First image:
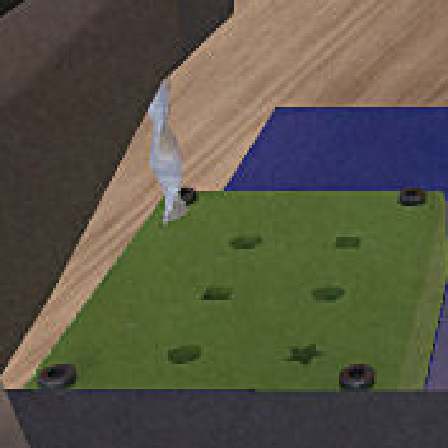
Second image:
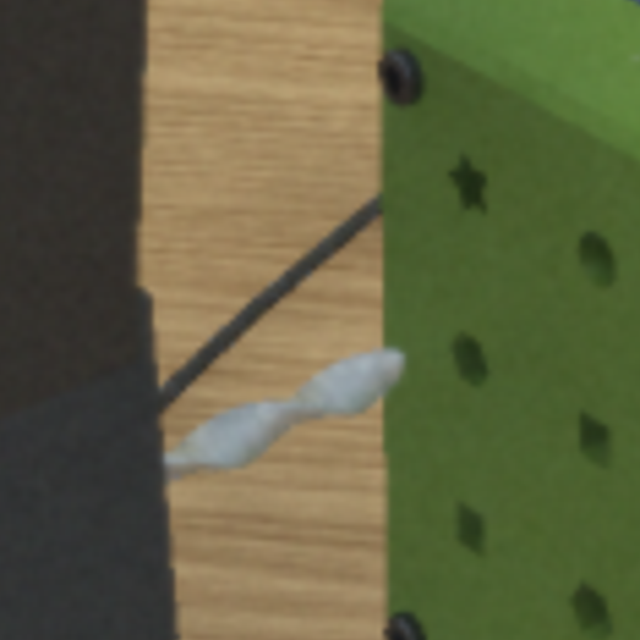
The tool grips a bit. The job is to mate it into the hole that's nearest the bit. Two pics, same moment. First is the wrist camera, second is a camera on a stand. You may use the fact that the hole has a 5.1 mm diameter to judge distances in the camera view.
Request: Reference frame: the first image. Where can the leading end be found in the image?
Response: (175, 215)
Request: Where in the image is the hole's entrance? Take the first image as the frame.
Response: (185, 354)
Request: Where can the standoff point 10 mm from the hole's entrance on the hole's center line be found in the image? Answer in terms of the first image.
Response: (178, 293)
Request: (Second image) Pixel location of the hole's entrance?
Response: (597, 260)
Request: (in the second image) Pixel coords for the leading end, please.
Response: (391, 368)
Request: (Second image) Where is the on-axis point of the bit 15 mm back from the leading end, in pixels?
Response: (238, 437)
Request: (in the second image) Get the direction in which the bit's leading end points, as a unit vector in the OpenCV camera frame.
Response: [0.67, -0.22, 0.71]
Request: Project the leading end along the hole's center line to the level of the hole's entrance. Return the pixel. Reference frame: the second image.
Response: (598, 286)
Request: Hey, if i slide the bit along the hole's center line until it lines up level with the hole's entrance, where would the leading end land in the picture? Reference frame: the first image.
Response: (188, 345)
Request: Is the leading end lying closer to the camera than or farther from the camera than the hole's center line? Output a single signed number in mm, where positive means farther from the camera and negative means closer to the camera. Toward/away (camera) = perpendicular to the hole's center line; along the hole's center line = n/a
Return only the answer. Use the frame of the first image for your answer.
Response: 2.3
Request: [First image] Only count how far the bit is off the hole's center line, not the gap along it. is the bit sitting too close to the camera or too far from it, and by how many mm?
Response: too far from the camera, 2.3 mm
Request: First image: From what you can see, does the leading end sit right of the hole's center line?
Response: Yes
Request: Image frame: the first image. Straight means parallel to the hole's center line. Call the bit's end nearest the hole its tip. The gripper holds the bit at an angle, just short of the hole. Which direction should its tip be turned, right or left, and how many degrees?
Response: Left, 3.2 degrees
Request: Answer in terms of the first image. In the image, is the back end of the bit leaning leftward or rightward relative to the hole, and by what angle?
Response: Leftward, 3.2°
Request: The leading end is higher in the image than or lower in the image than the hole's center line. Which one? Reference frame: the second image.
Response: Lower
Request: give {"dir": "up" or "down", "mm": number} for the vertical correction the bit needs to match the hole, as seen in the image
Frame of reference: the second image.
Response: {"dir": "up", "mm": 2.0}
